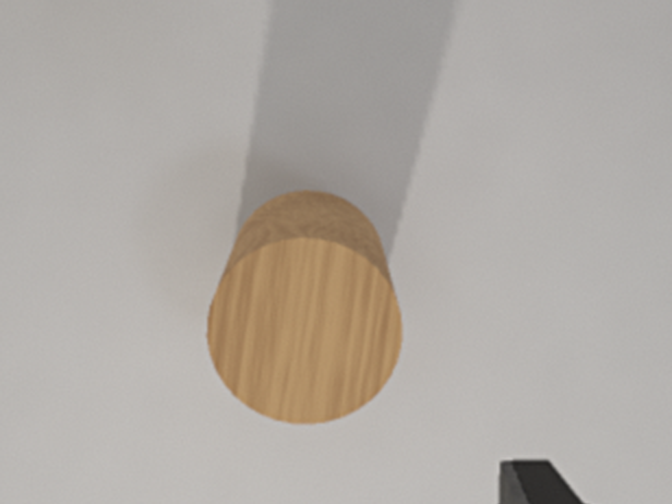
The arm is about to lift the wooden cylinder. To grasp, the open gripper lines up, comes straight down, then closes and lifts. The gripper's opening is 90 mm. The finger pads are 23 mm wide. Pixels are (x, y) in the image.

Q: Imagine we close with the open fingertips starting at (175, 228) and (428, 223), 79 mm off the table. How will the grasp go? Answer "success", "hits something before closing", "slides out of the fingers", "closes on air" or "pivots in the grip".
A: slides out of the fingers
